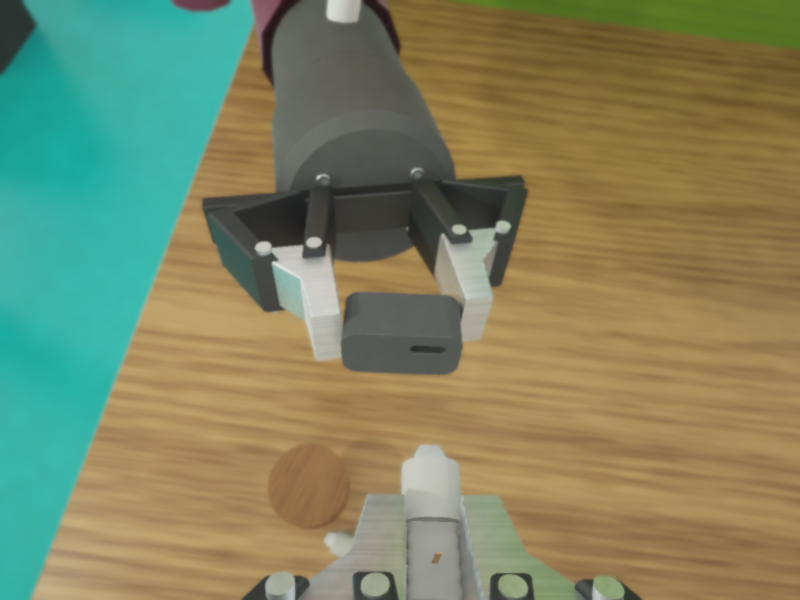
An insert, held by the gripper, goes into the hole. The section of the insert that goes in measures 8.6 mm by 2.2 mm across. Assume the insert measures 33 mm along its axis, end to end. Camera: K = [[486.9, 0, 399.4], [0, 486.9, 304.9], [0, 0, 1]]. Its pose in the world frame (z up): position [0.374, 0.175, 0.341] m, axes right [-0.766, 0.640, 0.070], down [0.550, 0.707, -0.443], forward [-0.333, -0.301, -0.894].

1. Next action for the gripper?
It's lined up and straight, so guide it straight in.

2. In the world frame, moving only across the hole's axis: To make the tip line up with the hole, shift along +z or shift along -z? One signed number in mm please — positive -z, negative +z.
-0.3

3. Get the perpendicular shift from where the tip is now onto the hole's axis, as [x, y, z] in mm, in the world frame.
[-0.4, 0.2, 0.3]

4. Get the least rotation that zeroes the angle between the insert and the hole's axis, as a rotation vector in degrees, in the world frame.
[0, 0, 0]

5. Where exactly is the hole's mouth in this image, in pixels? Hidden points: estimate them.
[428, 350]

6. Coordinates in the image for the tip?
[429, 446]

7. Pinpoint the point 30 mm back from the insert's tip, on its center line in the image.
[433, 583]

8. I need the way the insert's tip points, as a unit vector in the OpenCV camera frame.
[0.01, -0.75, 0.66]

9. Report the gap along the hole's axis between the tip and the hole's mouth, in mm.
28.9 mm

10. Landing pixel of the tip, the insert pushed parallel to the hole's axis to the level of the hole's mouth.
[426, 351]
